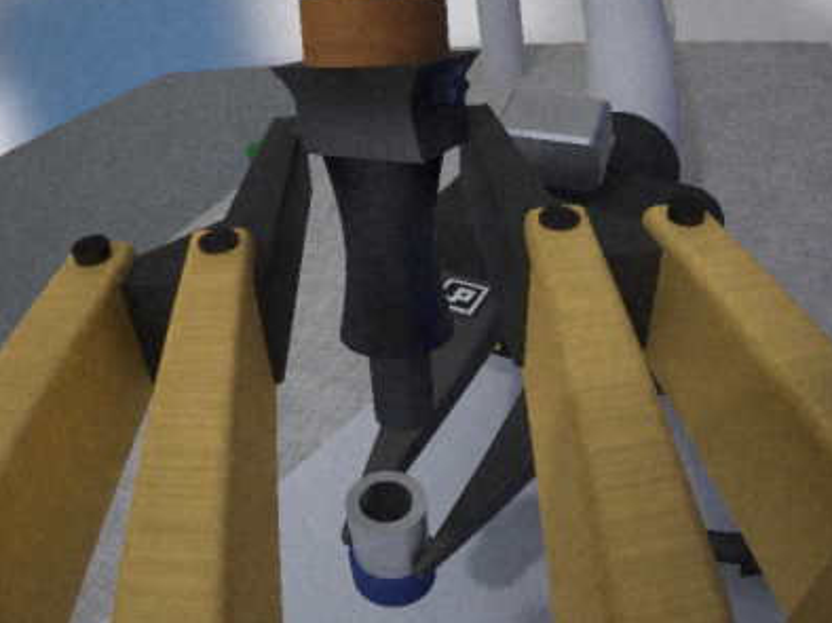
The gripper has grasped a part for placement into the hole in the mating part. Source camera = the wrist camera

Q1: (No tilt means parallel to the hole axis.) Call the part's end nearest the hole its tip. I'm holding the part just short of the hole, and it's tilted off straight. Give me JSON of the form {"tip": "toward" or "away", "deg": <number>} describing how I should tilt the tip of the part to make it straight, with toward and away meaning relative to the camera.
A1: {"tip": "away", "deg": 10.0}
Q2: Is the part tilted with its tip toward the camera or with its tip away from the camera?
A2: It's tilted 10.0° with its tip toward the camera.
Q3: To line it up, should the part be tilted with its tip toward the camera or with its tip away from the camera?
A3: Tilt it 10.0° with its tip away from the camera.
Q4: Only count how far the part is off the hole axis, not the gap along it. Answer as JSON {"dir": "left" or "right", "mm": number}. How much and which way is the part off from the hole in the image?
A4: {"dir": "right", "mm": 5.3}
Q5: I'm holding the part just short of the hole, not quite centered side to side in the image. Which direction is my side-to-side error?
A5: Rightward.
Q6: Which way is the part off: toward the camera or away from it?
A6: Toward the camera, 3.1 mm.
